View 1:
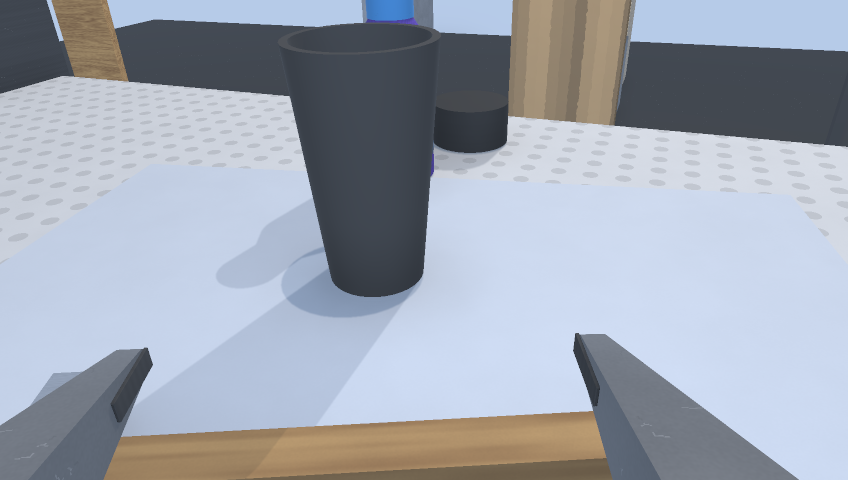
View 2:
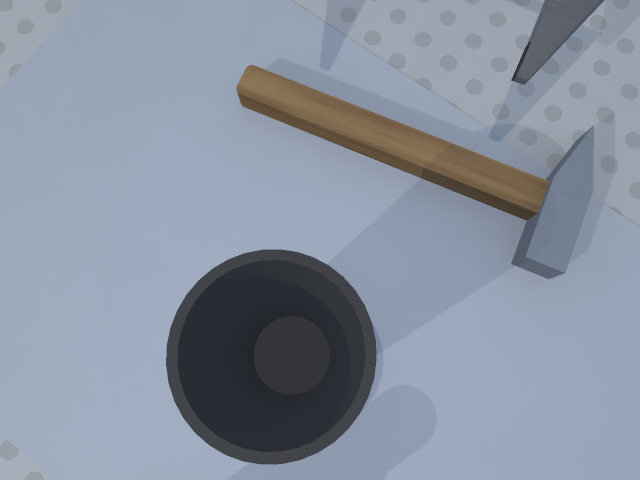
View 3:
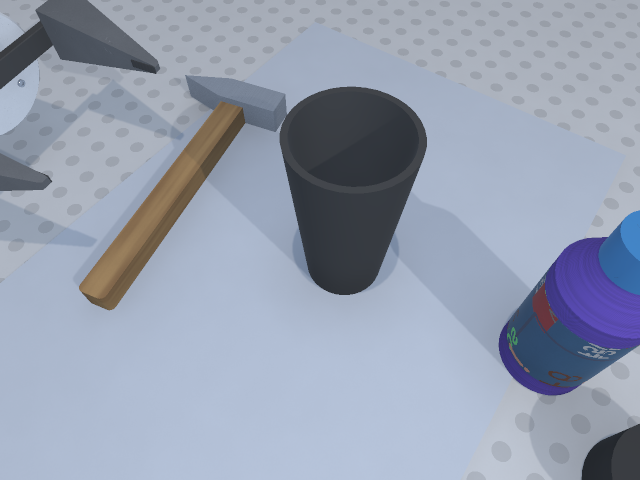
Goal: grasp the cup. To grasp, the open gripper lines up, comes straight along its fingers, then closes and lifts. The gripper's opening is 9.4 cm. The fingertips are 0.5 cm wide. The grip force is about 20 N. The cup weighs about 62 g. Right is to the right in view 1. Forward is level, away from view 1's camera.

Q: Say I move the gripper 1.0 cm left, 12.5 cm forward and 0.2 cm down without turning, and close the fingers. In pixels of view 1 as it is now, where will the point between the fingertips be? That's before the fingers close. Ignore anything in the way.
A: [366, 154]

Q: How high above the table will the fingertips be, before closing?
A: 6.8 cm

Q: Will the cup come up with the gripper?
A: No
